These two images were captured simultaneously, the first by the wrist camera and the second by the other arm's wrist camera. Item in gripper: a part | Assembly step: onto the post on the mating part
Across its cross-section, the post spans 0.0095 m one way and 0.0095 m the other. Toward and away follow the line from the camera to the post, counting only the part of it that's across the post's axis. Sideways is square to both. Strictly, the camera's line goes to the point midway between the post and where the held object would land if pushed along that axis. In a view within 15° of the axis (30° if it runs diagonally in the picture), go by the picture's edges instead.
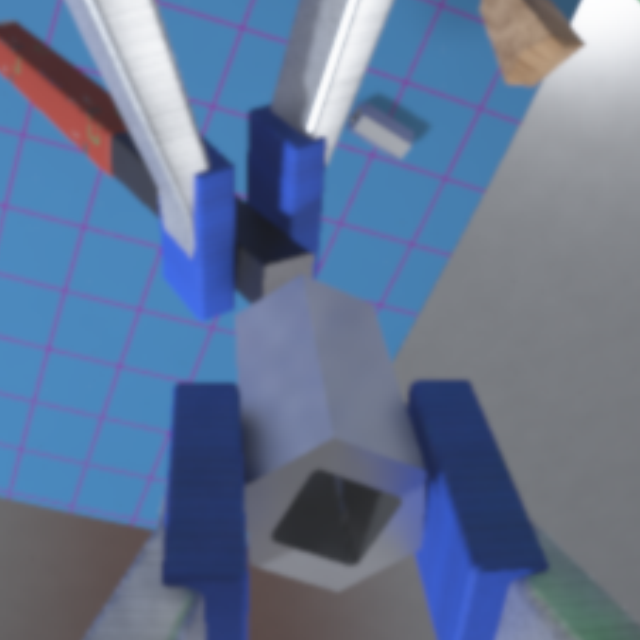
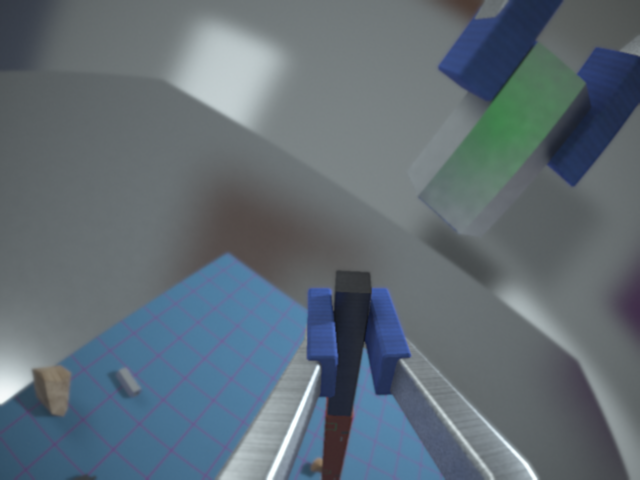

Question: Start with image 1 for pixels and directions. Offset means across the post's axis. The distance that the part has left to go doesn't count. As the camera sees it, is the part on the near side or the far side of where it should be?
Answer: the near side

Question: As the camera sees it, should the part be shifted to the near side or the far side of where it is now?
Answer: the far side

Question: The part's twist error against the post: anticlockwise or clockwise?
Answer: The twist error is clockwise.

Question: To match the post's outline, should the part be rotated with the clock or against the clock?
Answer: against

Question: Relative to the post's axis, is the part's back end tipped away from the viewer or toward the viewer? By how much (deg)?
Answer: 25° toward
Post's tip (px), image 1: (288, 285)
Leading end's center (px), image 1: (305, 343)
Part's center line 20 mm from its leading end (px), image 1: (321, 434)
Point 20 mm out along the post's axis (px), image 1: (362, 348)
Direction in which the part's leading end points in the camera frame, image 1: [-0.05, -0.42, 0.91]
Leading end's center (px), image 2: (443, 205)
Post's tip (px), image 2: (353, 281)
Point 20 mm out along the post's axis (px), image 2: (359, 210)
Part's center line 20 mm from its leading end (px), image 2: (508, 127)
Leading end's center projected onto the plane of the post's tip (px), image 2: (420, 310)
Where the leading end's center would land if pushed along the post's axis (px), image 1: (202, 248)

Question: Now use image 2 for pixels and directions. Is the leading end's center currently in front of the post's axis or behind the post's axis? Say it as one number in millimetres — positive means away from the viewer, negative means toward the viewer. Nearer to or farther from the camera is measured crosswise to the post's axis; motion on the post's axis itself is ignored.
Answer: -7.6

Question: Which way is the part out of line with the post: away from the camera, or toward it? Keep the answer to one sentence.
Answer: It is out of line toward the camera.
